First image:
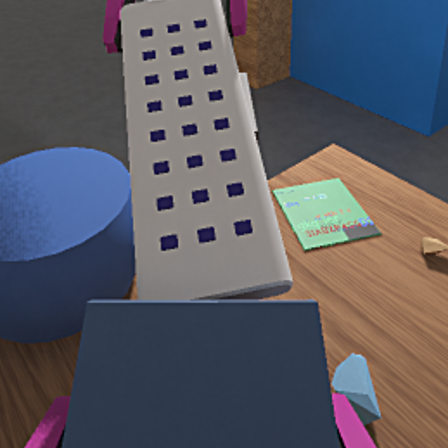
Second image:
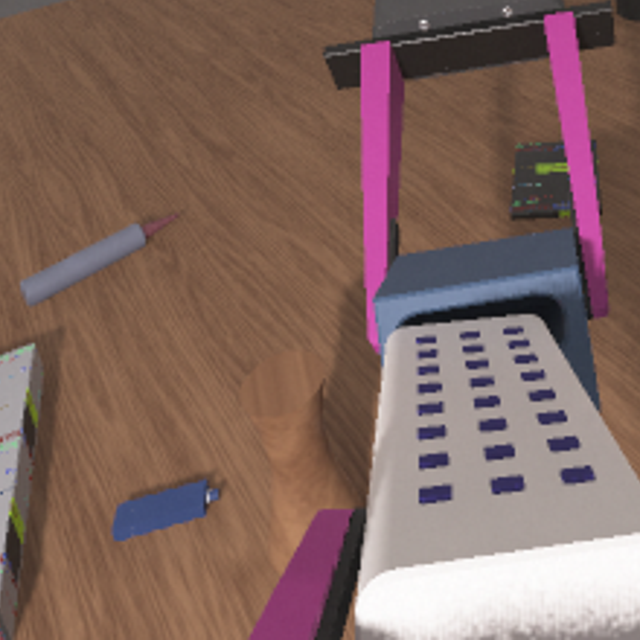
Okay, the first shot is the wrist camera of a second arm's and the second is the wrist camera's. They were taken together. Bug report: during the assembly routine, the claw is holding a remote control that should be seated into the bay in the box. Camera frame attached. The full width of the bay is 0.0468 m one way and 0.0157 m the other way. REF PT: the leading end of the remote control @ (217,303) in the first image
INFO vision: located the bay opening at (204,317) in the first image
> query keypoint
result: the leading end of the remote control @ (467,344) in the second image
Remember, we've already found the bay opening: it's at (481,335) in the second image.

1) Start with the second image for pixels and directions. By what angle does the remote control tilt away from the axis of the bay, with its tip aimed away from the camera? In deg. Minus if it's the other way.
8
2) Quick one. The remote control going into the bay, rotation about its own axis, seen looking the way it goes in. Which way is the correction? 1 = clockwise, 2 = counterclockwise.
2
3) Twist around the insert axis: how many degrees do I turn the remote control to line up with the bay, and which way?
6°, counterclockwise
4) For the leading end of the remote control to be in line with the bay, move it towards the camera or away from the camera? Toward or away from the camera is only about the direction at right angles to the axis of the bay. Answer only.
Towards
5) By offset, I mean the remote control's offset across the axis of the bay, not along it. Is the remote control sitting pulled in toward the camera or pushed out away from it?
Pushed out away from the camera, 1.8 mm.
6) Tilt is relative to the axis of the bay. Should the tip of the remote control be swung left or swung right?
It should be swung right.
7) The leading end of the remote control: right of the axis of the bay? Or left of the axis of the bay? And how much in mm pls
Left, 3.3 mm
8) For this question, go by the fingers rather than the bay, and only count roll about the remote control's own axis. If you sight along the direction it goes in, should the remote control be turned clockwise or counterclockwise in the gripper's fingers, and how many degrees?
Clockwise, 6 degrees
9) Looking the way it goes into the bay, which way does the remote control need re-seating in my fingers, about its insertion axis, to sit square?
Clockwise
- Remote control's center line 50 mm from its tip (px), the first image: (192,147)
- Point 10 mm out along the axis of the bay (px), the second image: (478,350)
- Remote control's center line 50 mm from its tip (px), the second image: (482,411)
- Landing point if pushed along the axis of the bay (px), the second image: (468,339)
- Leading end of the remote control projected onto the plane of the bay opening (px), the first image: (217,317)
